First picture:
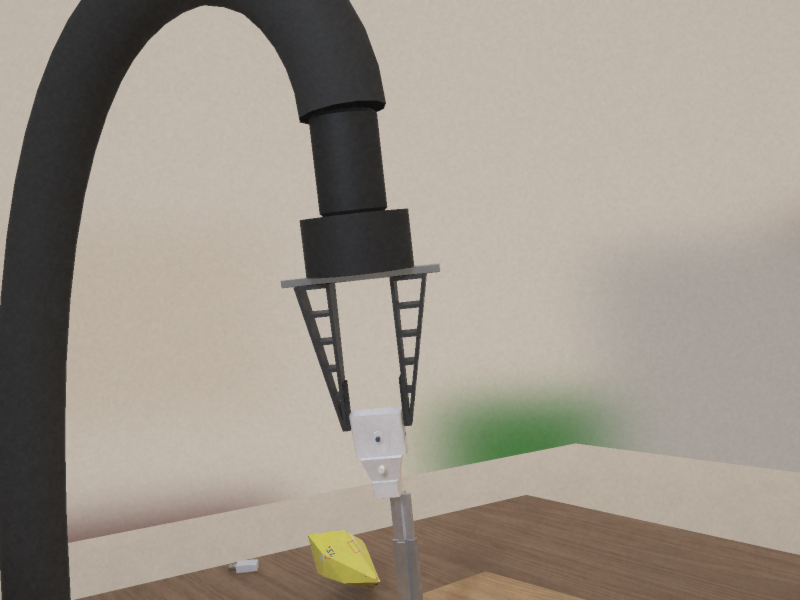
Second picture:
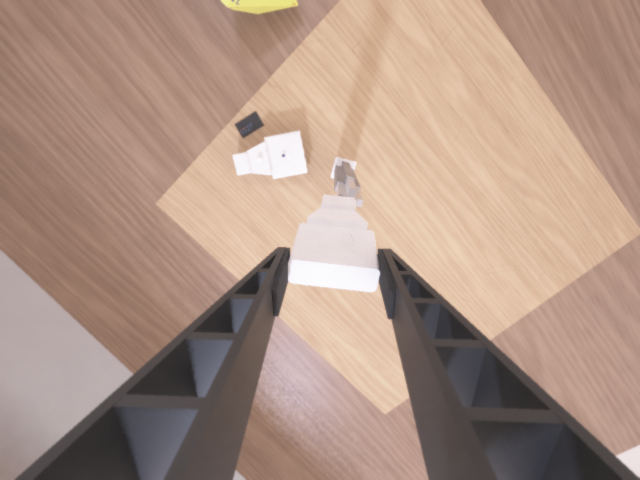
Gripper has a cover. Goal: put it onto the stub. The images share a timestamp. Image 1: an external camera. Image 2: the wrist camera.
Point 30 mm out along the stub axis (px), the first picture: (396, 456)
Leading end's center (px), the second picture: (337, 210)
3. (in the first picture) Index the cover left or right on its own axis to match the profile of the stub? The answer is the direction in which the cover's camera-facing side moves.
Left
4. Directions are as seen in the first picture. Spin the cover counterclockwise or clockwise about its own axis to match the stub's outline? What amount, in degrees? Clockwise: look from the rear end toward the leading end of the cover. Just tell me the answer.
Clockwise, 9 degrees
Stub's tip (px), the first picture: (400, 493)
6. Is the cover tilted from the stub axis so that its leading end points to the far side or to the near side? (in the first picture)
Far side
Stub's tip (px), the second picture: (350, 200)
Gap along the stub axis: 3.6 mm
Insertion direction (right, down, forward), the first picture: [0.10, 0.99, 0.06]
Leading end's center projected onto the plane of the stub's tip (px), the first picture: (389, 496)
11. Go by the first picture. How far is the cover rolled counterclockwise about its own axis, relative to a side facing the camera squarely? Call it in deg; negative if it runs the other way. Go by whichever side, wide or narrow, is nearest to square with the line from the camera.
-13
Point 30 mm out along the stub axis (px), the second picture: (352, 213)
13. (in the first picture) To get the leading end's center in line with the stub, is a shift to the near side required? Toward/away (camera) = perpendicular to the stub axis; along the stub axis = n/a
No
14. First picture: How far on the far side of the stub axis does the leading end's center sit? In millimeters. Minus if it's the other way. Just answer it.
-4.7
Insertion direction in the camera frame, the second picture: [0.04, -0.36, 0.93]
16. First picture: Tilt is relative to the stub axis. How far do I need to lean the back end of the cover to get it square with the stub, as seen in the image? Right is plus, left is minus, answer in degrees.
3°
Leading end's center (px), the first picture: (389, 492)
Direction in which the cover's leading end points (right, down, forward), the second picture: [0.08, -0.51, 0.86]
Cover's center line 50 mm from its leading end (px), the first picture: (379, 434)
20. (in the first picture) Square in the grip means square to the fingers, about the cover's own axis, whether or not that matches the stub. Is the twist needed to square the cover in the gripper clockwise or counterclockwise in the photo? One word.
counterclockwise
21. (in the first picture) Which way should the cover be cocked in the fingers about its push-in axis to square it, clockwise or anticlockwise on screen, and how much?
anticlockwise, 5°
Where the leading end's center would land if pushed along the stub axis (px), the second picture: (337, 209)
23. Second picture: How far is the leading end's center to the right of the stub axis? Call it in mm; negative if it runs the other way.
-8.0
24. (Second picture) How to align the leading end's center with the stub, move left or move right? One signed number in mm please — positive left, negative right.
-8.0
